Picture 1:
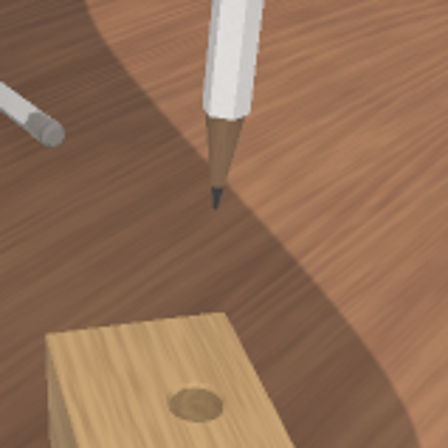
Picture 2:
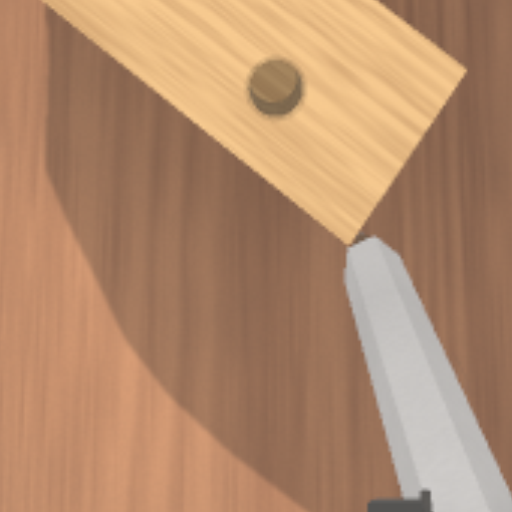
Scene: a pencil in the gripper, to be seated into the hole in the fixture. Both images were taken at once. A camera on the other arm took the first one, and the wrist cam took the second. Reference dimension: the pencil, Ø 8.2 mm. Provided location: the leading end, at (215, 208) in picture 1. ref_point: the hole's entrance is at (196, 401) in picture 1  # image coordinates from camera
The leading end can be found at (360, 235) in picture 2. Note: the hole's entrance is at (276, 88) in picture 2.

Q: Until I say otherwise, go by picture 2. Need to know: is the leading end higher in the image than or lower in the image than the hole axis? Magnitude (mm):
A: Lower, 18.4 mm

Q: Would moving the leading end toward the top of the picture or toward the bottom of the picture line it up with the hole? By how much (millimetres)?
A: Up, 18.4 mm

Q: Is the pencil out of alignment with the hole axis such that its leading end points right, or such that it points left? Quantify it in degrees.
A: Right, 0.7°
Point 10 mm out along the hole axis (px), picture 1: (200, 357)
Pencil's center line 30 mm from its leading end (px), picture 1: (232, 52)
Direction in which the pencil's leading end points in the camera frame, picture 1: [-0.12, 0.71, 0.69]
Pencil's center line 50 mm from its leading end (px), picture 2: (396, 335)
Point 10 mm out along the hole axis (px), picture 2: (277, 95)
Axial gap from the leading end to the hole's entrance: 26.9 mm
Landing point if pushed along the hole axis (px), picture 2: (345, 201)
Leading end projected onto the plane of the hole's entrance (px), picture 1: (204, 328)
